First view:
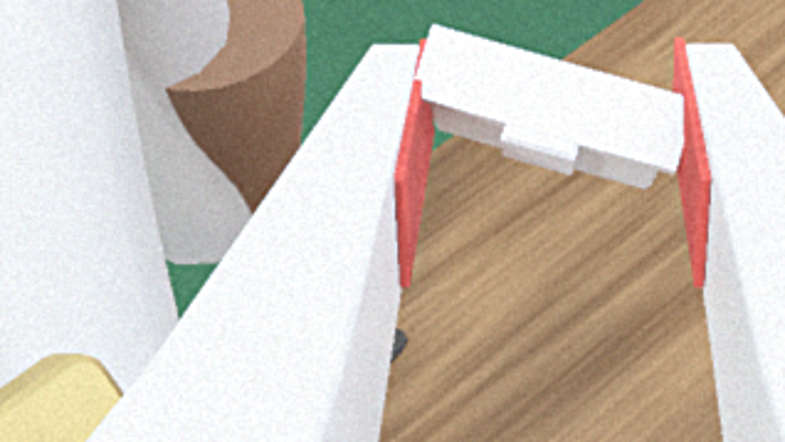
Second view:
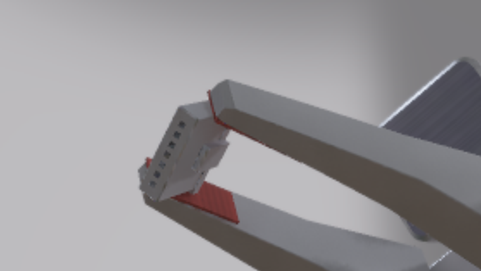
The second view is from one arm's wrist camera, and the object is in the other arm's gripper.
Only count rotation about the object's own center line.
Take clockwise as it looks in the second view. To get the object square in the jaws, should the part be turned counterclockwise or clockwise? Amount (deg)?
Clockwise, 16 degrees
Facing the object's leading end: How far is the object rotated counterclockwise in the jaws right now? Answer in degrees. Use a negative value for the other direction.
16
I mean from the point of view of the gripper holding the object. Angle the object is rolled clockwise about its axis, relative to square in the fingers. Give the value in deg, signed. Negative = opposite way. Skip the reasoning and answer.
16
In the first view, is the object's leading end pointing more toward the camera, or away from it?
Away
